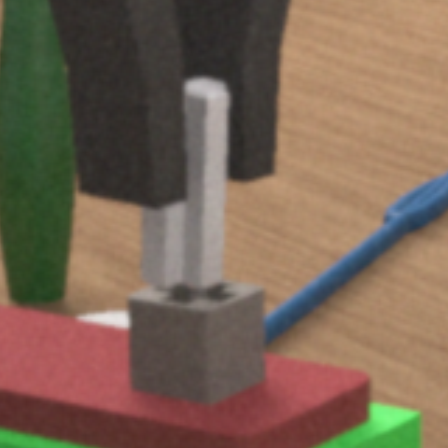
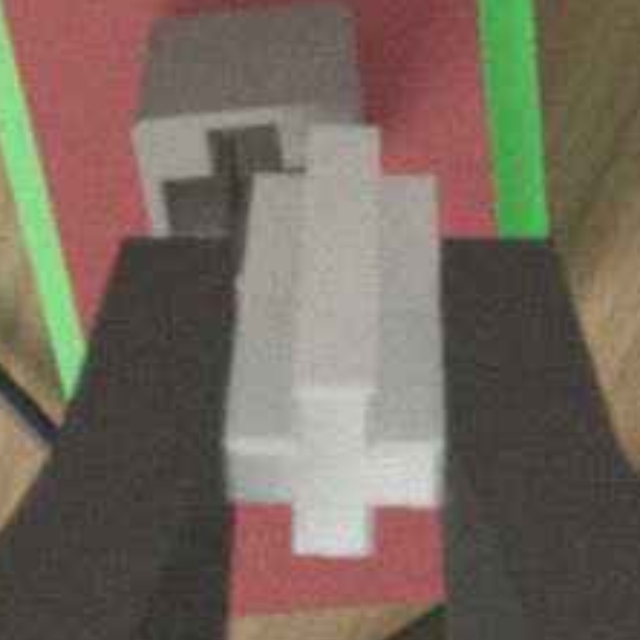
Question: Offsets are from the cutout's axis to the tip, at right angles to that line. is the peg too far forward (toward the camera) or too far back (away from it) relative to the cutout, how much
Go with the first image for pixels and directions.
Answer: too far forward, 7.4 mm
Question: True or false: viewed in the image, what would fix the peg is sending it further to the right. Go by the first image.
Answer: True
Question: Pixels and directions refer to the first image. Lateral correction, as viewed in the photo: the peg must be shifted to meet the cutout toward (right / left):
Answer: Right
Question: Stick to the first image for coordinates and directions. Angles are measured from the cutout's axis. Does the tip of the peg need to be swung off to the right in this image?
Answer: Yes.
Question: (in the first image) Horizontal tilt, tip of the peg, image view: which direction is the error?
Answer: Left
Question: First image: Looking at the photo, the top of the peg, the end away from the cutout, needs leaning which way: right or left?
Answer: left
